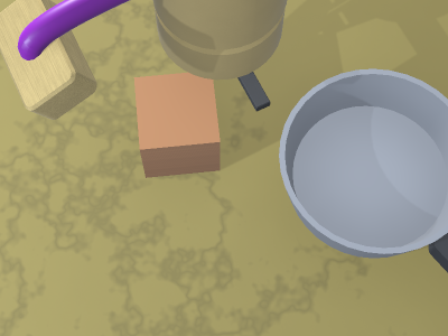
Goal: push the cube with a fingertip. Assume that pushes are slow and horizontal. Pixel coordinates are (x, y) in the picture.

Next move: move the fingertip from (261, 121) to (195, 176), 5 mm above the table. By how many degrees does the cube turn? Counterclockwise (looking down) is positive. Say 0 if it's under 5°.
-30
